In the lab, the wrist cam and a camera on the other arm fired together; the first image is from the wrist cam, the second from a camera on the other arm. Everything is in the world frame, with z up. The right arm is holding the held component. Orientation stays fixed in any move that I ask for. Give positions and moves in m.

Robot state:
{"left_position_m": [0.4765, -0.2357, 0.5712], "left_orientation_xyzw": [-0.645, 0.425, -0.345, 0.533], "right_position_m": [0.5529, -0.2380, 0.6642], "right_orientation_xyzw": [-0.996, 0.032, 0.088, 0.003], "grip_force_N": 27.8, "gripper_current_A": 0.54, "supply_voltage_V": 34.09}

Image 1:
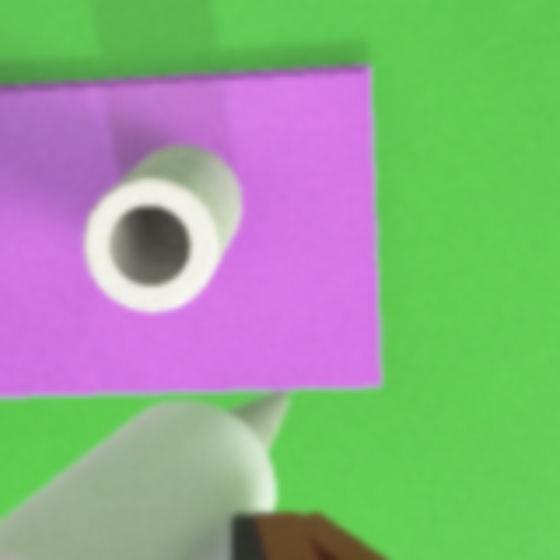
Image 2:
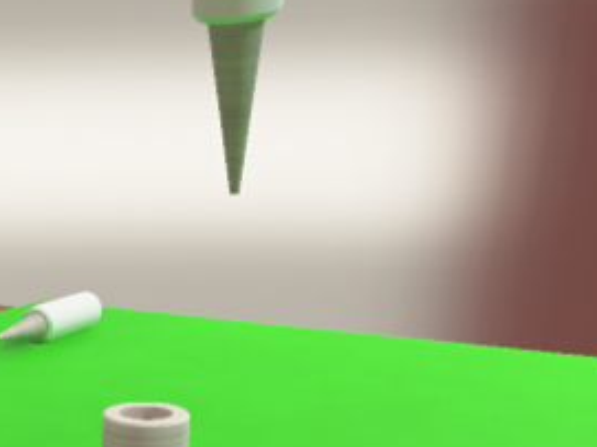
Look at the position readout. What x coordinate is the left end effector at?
0.4765 m
